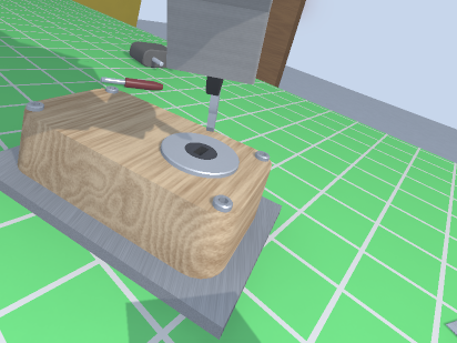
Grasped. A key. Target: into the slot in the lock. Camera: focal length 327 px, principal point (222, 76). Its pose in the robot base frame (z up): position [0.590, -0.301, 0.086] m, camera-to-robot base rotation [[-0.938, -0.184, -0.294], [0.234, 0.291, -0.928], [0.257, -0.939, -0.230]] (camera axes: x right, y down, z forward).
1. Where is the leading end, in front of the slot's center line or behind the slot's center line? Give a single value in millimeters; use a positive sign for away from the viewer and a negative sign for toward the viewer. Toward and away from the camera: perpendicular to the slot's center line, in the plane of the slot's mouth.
-0.9

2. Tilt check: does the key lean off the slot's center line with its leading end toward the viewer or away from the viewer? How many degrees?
away, 18.7 degrees

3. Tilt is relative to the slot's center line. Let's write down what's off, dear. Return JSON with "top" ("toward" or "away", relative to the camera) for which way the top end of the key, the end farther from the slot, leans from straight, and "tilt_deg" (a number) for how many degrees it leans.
{"top": "toward", "tilt_deg": 18.7}

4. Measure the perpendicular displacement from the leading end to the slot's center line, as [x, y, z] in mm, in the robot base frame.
[0.9, -1.3, 0.0]

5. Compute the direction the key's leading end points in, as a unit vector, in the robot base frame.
[-0.19, -0.27, -0.94]

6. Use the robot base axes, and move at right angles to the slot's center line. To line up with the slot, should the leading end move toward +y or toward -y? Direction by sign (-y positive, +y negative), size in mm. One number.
1.3

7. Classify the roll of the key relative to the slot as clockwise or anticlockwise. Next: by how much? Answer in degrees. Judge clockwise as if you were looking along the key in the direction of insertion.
Hard to tell from this view: somewhere between 10.0 degrees anticlockwise and 39.0 degrees anticlockwise. I'd look again from closer, or from another side.

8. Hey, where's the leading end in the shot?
(210, 129)

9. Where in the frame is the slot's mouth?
(201, 150)

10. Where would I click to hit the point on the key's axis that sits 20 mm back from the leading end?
(216, 84)

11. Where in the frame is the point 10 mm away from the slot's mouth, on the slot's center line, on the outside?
(207, 126)

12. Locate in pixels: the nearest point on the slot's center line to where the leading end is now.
(207, 127)

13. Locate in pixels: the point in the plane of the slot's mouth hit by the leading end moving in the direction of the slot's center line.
(204, 152)

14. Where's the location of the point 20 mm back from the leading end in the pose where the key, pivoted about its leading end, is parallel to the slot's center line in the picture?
(224, 78)

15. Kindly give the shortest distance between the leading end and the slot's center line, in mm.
1.6 mm
